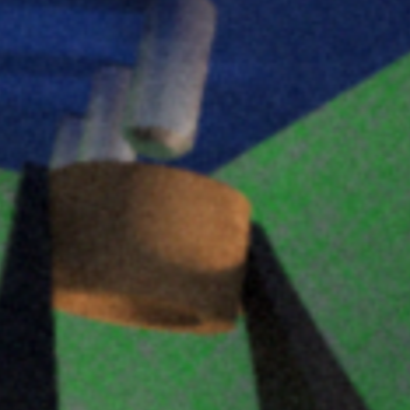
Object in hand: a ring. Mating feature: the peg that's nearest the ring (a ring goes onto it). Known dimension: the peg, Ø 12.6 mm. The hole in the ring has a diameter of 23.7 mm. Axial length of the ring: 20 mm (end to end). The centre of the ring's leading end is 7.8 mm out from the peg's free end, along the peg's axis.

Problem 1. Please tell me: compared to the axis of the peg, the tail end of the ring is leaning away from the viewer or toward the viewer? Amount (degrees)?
1° toward

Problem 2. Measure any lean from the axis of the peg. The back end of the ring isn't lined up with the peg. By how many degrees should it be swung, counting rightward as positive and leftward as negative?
-2°

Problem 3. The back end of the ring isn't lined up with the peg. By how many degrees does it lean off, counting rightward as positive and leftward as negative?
+2°
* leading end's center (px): [147, 194]
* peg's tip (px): [153, 150]
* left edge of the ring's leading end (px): [48, 178]
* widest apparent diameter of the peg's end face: 50 px
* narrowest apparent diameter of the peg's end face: 16 px
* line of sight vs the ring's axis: 74°
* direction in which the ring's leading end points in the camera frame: [0.17, -0.94, 0.28]
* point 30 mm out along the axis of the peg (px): [120, 323]
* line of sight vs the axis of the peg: 72°
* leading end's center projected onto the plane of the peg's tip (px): [156, 151]
